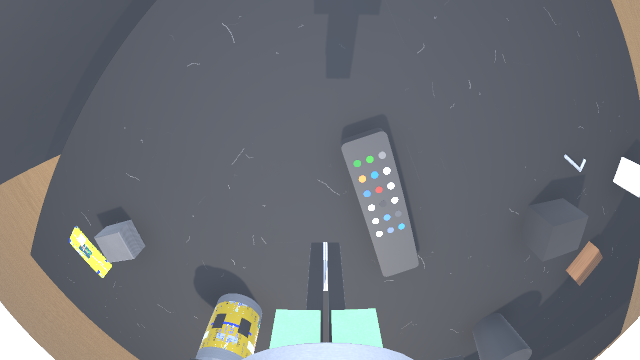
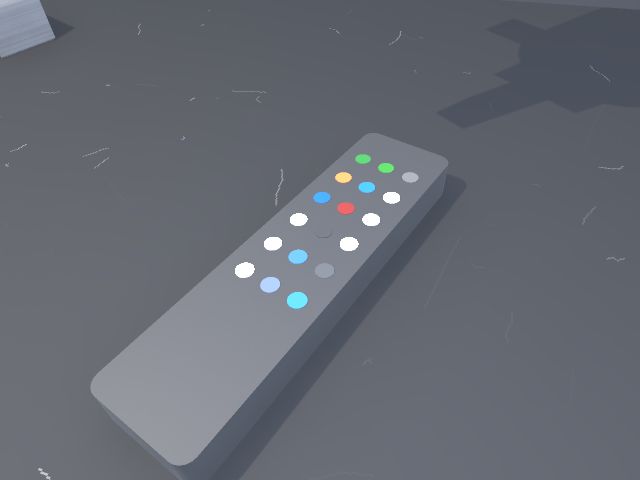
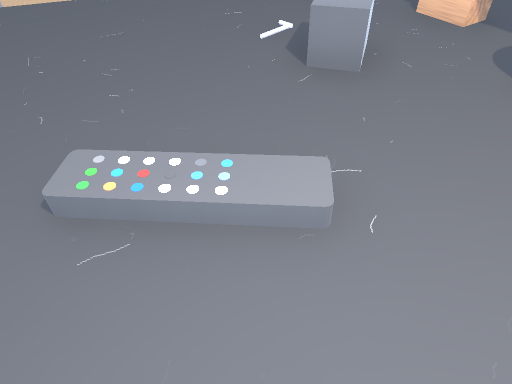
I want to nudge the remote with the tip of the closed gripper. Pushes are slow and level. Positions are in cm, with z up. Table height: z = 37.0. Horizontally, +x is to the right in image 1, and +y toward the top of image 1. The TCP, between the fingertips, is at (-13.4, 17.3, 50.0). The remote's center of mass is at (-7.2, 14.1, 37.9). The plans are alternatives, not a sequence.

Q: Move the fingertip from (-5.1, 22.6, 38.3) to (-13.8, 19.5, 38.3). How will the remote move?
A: It slides, and turns counterclockwise by about 40° (seen from above).

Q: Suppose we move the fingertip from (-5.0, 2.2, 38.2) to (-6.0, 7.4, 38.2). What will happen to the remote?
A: It slides along with almost no turn.

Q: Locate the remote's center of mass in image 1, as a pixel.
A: (384, 210)

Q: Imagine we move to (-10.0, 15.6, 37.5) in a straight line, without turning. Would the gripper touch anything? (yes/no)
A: yes

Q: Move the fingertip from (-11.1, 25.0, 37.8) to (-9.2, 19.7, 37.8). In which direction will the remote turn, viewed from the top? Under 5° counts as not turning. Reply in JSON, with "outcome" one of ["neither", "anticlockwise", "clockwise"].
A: {"outcome": "neither"}

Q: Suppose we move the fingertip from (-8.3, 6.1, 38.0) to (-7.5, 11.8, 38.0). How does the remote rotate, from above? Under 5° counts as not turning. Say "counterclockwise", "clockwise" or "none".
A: counterclockwise

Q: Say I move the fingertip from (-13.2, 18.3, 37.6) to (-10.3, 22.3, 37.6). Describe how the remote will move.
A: It slides, and turns clockwise by about 15° (seen from above).

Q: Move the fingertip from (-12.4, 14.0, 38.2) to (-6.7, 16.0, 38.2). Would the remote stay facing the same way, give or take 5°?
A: No

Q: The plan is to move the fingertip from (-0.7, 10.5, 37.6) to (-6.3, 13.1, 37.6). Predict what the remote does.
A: It slides, and turns clockwise by about 15° (seen from above).

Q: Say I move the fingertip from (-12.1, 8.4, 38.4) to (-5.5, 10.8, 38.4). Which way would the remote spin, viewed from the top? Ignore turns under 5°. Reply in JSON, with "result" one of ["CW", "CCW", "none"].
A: {"result": "CCW"}

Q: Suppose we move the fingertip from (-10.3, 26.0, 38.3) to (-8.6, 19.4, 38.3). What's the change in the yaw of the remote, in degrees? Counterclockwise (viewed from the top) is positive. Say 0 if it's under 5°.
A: 0

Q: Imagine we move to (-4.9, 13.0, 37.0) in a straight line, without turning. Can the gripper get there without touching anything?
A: No.
